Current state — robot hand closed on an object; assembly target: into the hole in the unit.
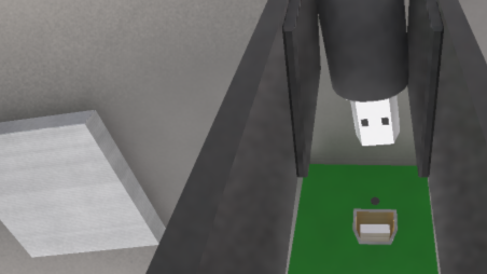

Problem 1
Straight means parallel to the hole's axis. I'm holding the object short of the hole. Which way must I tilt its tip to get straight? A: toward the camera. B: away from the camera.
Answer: A

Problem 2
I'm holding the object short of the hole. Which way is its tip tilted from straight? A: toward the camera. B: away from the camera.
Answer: B

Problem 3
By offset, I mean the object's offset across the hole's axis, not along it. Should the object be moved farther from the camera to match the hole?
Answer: Yes

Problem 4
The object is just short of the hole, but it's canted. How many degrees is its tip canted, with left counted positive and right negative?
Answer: -7°

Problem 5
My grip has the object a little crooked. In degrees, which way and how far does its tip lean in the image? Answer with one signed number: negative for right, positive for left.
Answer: -7°
